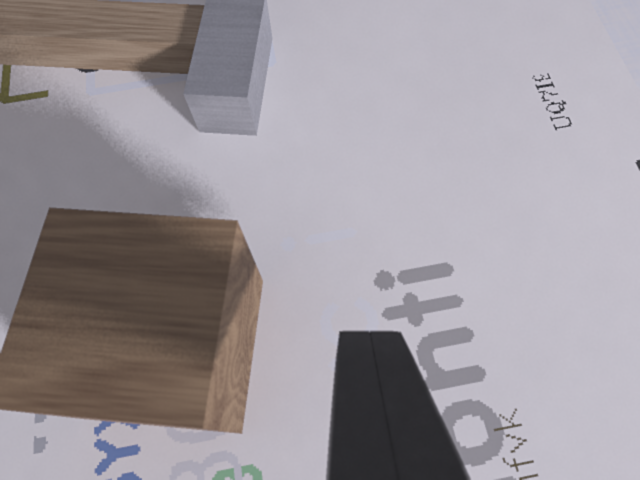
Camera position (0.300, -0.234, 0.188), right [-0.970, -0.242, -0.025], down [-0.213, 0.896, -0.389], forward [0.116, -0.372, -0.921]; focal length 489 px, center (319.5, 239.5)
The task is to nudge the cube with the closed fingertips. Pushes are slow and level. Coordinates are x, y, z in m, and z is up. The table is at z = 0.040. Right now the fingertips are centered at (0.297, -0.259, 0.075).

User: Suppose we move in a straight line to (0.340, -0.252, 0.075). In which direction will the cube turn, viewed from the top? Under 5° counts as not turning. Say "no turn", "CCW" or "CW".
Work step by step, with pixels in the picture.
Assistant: The push goes from (369, 338) to (184, 322).
In the picture, it goes mostly left.
The center of mass is at (153, 330). Projected to the push's height, it's at (136, 319).
The push's line passes through the center of mass.
Pushing left, through the center of mass, slides it with almost no turn.
Answer: no turn

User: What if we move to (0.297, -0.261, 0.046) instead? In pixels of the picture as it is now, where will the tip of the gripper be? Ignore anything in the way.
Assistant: (364, 348)

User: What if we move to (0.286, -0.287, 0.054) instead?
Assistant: (423, 267)

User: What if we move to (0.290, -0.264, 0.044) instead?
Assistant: (388, 347)

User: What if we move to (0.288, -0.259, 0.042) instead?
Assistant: (393, 368)

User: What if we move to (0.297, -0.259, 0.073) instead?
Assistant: (368, 339)

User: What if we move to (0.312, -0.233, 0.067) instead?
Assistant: (279, 435)

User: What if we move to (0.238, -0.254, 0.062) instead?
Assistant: (605, 426)
